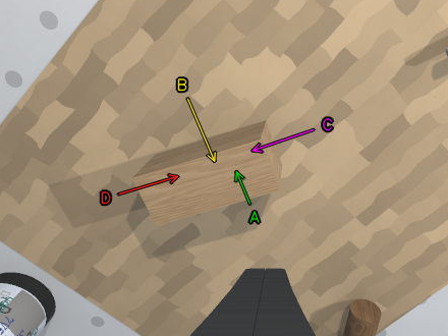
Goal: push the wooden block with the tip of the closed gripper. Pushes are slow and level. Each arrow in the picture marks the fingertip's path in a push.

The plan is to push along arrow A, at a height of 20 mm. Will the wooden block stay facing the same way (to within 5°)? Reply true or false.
false

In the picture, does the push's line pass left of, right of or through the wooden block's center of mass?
Right of it

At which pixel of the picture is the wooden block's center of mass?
(213, 171)
